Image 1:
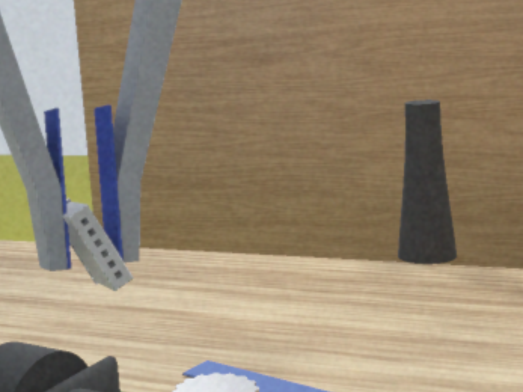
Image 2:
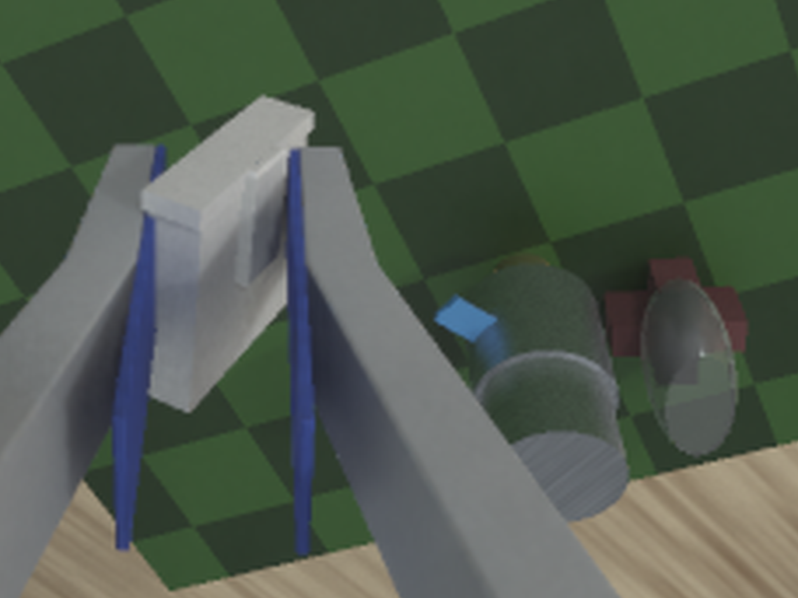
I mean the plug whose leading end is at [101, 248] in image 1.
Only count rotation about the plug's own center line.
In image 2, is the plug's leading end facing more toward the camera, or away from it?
Away
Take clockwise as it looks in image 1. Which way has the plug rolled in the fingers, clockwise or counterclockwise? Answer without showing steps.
Counterclockwise
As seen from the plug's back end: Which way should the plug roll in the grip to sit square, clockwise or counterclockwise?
Counterclockwise
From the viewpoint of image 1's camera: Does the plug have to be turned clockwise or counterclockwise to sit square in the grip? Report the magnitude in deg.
28 degrees clockwise
